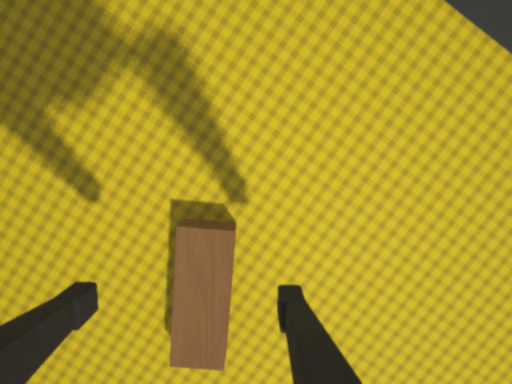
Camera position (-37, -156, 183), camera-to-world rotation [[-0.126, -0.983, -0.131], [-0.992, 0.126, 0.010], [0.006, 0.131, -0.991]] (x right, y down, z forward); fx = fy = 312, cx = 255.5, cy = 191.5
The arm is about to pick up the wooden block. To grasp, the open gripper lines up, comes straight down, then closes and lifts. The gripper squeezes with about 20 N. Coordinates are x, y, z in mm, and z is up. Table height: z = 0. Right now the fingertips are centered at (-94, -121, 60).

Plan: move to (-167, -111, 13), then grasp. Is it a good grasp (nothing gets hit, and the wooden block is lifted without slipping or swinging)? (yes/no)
no
